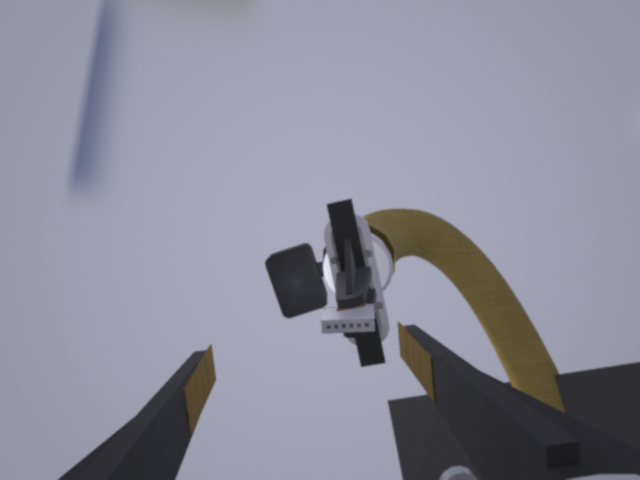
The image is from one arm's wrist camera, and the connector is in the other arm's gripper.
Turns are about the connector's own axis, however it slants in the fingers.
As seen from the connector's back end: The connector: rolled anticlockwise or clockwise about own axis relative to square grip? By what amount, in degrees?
7° anticlockwise

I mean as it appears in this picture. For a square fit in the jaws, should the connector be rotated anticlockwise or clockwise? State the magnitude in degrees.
7° anticlockwise
